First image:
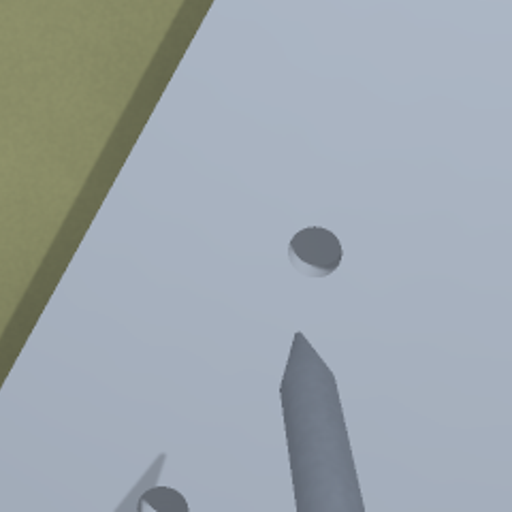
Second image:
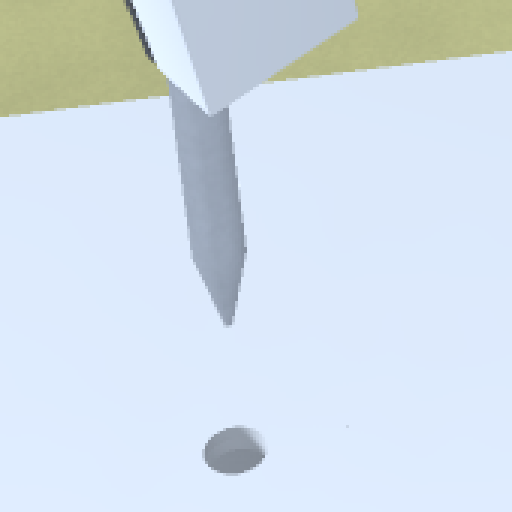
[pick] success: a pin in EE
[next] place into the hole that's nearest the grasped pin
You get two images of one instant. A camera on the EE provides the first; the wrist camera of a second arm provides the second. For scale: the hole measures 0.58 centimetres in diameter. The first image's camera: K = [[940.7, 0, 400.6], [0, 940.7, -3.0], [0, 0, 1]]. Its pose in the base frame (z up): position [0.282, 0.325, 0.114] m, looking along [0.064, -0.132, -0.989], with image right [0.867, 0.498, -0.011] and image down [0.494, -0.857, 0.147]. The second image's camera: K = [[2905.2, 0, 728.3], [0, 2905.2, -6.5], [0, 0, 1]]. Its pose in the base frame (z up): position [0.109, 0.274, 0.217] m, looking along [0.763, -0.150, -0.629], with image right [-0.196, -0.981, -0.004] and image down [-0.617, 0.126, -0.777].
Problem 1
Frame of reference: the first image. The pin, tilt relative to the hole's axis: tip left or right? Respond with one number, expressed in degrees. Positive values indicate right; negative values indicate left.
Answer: -14.6
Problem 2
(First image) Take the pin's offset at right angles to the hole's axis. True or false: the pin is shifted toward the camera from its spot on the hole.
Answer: False
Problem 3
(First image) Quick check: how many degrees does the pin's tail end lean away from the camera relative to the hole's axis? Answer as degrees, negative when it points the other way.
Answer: 4.9
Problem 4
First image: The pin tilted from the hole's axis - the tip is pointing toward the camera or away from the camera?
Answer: Toward
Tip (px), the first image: (298, 335)
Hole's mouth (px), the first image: (315, 252)
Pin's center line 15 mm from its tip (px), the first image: (320, 455)
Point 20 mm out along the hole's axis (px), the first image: (291, 348)
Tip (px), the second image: (228, 324)
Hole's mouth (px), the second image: (235, 450)
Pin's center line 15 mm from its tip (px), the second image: (208, 172)
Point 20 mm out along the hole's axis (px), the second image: (209, 293)
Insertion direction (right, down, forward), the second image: [0.00, 0.78, 0.63]
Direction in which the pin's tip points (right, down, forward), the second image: [0.05, 0.91, 0.40]
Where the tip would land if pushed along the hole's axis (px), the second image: (247, 442)
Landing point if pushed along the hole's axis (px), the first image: (315, 263)
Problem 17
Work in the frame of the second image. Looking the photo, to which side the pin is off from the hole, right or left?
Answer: Right
